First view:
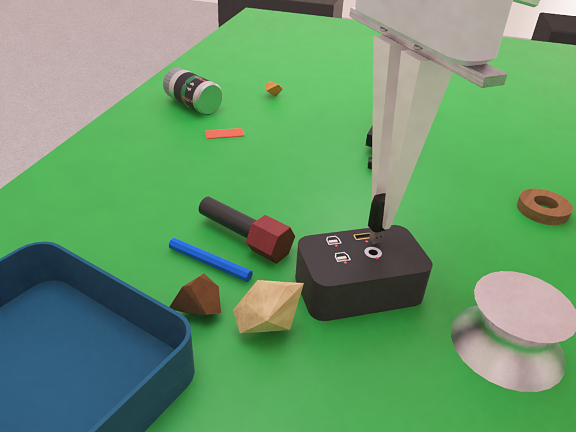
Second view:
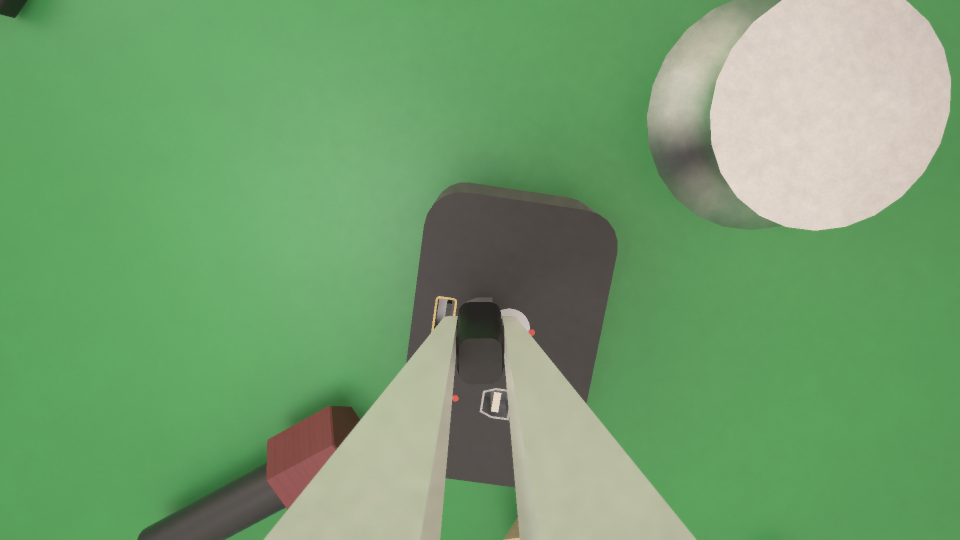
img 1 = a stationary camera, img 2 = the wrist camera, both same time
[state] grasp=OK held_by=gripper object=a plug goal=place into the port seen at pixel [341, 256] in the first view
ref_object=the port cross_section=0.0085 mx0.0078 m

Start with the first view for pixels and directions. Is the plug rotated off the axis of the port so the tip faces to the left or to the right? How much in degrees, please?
0 deg

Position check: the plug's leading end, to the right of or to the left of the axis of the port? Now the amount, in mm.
right, 21.3 mm

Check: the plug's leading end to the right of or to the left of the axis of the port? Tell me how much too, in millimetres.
right, 21.3 mm

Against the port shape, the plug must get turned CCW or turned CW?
CW

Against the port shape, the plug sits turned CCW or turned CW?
CCW

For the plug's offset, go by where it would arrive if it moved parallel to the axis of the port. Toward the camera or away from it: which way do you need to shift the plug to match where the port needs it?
Toward

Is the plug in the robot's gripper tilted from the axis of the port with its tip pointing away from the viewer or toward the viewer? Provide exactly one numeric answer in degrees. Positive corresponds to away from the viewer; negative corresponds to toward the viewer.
+1
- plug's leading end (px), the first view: (375, 240)
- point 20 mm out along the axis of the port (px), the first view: (345, 234)
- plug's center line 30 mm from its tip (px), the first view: (381, 206)
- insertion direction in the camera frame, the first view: [-0.05, 0.81, 0.58]
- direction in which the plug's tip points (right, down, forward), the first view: [-0.04, 0.81, 0.59]
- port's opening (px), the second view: (496, 403)
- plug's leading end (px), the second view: (479, 310)
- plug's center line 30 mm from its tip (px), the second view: (480, 349)
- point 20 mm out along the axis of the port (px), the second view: (498, 436)
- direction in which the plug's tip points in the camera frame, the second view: [-0.01, -0.23, 0.97]
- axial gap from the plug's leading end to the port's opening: 2.9 mm
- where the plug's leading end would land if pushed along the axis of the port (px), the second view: (479, 307)
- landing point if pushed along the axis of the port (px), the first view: (374, 243)

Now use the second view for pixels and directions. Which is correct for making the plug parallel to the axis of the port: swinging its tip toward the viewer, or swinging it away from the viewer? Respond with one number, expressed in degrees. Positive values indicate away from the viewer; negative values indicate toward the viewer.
+1
